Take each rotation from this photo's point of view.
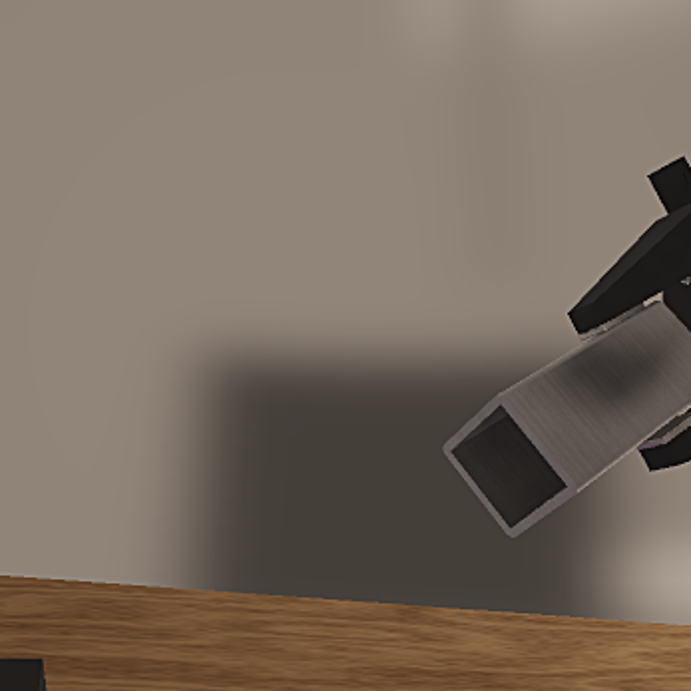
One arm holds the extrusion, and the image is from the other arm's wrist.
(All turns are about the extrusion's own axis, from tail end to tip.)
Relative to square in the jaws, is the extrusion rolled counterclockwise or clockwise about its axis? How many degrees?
Counterclockwise, 16 deg
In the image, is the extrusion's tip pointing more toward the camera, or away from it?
Toward
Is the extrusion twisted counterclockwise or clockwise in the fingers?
Counterclockwise
